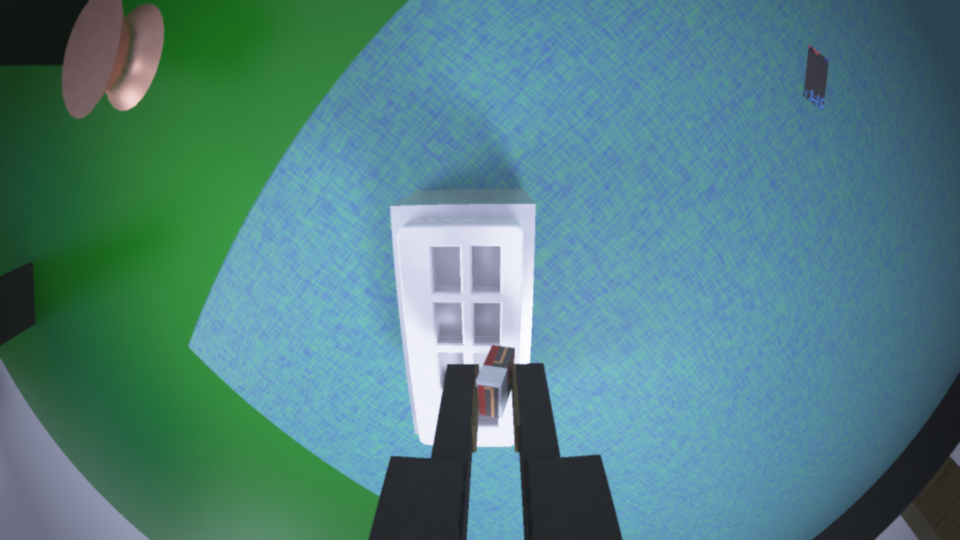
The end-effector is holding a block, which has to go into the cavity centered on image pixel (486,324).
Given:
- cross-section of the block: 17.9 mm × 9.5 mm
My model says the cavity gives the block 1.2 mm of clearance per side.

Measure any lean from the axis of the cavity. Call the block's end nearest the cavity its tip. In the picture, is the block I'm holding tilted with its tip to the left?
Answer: No

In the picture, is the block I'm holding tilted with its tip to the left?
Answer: No

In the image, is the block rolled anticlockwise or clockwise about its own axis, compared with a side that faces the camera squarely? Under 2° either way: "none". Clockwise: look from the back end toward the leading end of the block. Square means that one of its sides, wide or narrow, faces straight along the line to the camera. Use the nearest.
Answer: anticlockwise

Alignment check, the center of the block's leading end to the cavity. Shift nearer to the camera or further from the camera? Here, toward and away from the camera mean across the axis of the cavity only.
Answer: nearer

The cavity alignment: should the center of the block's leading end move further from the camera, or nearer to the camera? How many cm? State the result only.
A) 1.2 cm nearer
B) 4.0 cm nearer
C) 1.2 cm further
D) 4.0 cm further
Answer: A

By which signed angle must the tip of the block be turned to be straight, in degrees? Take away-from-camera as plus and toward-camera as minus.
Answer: +6°
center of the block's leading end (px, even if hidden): (504, 362)
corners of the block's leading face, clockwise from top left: (494, 345), (513, 348), (512, 377), (495, 375)
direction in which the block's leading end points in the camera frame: [0.28, -0.40, 0.87]
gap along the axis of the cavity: 1.2 cm
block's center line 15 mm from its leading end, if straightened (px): (504, 382)
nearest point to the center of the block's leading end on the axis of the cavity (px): (486, 338)
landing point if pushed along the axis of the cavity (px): (503, 347)
